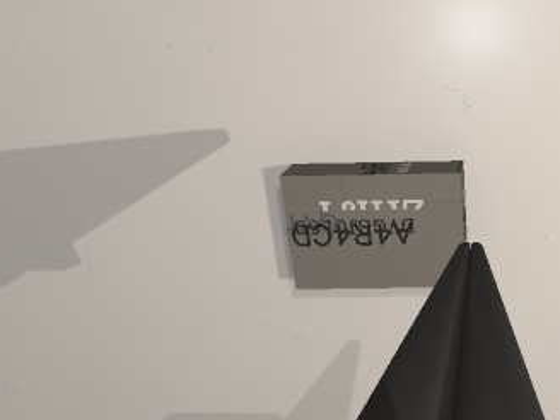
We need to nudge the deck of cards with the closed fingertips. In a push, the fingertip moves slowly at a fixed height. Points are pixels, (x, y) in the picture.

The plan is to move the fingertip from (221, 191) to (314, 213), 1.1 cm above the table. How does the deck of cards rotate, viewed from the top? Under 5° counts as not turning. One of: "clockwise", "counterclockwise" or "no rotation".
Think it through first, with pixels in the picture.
In the picture, it goes mostly right.
The center of mass is at (379, 225).
The push's line passes through the center of mass.
Pushing right, through the center of mass, slides it with almost no turn.
Answer: no rotation
